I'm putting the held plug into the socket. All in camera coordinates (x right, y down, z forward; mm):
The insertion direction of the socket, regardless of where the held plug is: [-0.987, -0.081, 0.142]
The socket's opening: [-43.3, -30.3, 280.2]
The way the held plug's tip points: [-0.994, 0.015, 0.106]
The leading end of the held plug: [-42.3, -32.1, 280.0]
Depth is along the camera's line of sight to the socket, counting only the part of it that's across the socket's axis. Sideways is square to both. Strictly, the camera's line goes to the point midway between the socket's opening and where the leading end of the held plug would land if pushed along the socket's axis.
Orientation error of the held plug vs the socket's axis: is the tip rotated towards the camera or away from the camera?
towards
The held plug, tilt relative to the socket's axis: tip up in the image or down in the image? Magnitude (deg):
down, 5 degrees
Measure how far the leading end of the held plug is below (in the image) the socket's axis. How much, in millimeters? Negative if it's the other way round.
-1.9
